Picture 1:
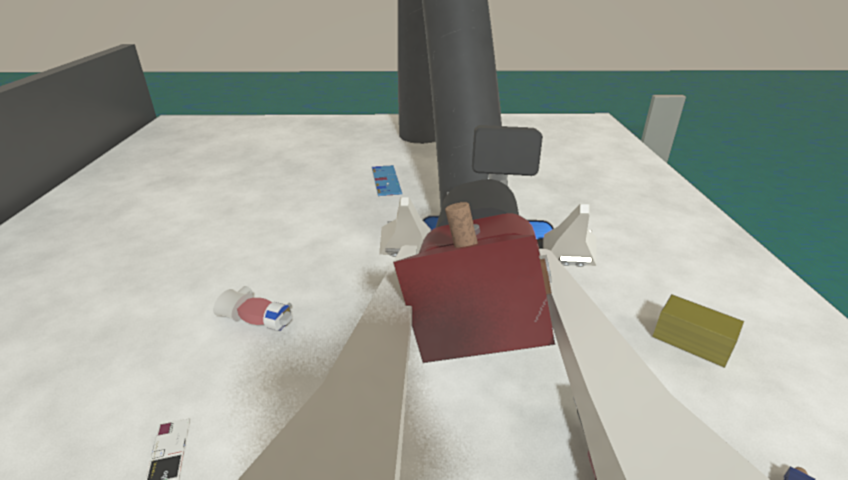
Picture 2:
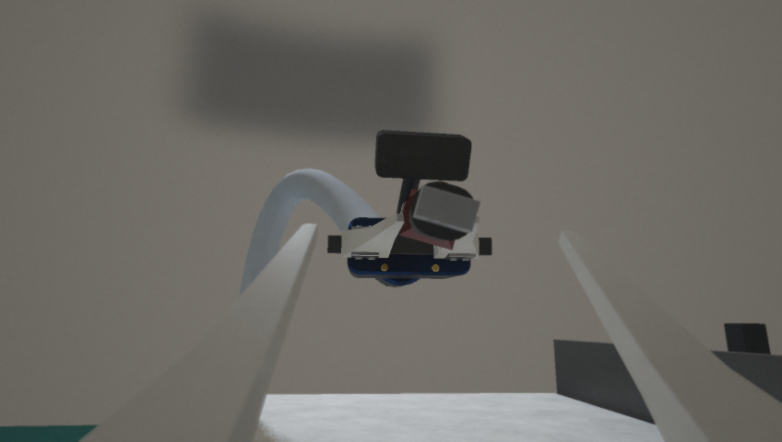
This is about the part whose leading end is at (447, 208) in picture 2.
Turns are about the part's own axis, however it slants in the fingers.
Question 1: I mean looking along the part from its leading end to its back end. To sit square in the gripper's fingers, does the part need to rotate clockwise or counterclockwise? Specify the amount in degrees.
15 deg counterclockwise

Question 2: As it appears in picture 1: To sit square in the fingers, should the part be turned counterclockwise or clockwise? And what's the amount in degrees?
15 deg clockwise

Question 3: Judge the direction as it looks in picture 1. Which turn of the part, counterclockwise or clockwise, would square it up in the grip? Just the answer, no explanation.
clockwise
